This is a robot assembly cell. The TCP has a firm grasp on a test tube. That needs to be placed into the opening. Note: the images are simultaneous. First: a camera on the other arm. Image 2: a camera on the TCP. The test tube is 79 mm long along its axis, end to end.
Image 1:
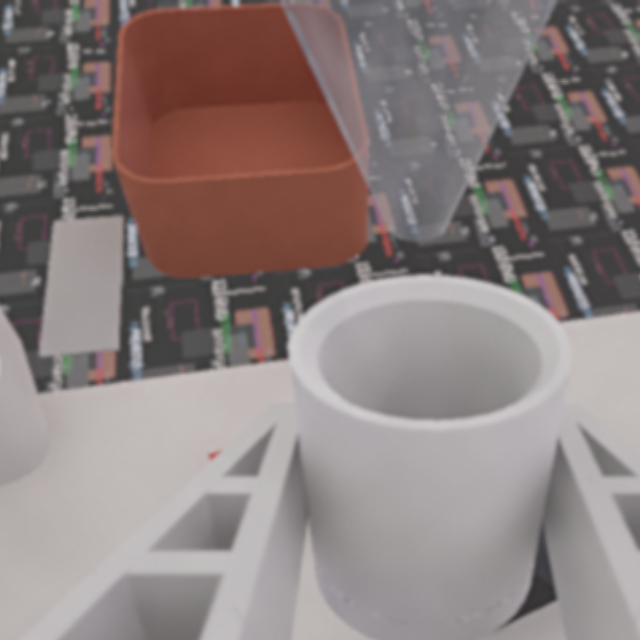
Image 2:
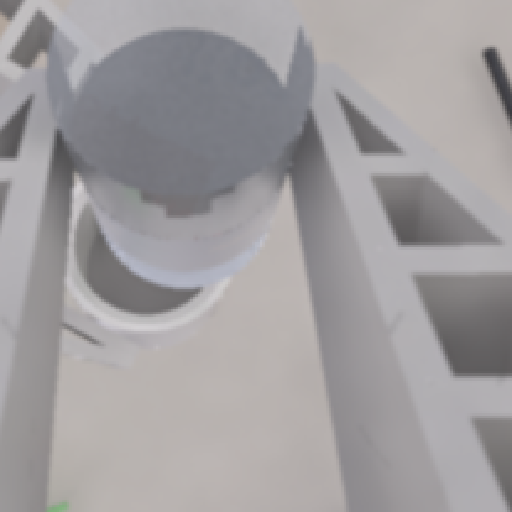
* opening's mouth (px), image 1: (429, 341)

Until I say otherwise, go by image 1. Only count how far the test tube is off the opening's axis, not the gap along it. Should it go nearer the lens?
Yes

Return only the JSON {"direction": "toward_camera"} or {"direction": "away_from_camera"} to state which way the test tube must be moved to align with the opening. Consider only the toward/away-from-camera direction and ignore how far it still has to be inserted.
{"direction": "toward_camera"}
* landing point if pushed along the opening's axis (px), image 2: (185, 249)

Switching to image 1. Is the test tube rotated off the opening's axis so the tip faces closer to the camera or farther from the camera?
farther

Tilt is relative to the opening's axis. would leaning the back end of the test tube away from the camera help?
yes
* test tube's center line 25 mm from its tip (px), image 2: (185, 201)
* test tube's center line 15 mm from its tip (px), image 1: (417, 104)

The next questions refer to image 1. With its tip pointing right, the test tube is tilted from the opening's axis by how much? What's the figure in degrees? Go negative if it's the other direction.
0.5
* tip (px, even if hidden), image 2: (186, 237)
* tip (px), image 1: (416, 227)
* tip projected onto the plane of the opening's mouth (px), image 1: (415, 311)
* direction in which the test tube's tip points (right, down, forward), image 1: [0.01, 0.71, 0.70]
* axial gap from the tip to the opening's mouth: 12.2 mm

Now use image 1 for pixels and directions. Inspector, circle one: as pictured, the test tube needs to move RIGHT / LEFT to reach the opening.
Right

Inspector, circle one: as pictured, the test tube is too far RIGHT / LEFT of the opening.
Left
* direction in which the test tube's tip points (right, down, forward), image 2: [0.06, 0.31, 0.95]
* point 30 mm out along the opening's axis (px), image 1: (437, 95)
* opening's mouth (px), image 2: (146, 239)
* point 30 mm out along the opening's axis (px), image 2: (143, 204)
